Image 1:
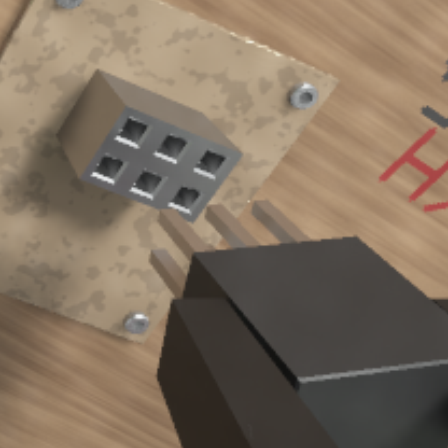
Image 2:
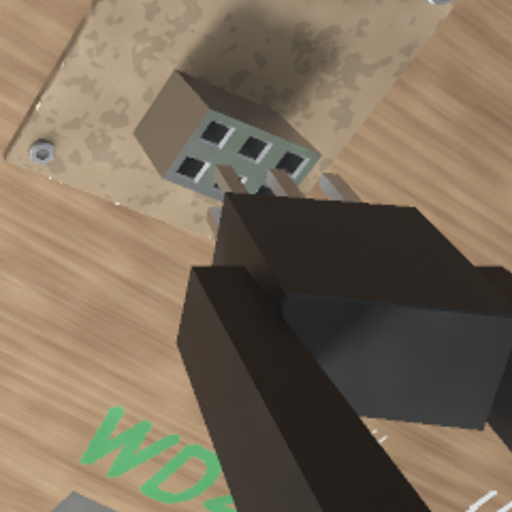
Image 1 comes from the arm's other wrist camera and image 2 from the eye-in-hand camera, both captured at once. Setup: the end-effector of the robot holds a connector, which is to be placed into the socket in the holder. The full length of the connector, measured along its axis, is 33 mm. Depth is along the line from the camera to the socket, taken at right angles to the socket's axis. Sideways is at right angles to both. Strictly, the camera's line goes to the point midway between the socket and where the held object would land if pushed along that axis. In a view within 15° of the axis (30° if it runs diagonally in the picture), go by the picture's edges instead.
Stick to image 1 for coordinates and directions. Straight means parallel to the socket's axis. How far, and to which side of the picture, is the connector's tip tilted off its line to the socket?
4° to the left

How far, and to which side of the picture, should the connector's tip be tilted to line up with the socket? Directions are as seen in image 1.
4° to the right

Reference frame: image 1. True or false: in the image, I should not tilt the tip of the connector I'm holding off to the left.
True

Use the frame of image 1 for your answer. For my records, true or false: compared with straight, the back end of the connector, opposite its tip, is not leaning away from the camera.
False

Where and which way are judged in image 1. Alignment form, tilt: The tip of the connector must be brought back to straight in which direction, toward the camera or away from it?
The tip must be brought back 7° away from the camera.

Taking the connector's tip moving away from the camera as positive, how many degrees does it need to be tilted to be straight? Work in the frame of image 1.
7°

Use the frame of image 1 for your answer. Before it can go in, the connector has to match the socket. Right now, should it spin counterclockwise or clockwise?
clockwise

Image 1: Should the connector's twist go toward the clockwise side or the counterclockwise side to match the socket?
clockwise

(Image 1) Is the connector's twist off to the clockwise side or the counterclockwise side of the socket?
counterclockwise

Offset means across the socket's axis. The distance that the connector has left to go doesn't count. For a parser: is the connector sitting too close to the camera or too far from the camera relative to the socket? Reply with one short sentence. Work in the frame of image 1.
It is too far from the camera.
